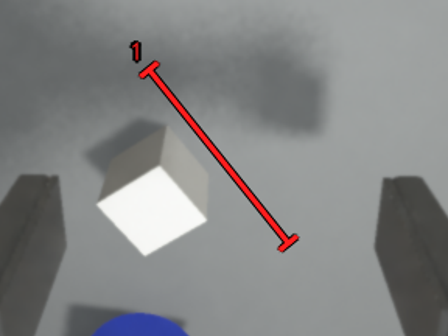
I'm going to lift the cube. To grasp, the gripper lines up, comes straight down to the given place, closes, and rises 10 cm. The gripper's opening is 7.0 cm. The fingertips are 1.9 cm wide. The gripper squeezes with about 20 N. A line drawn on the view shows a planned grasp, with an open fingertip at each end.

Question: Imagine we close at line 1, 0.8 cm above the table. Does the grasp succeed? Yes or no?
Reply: No
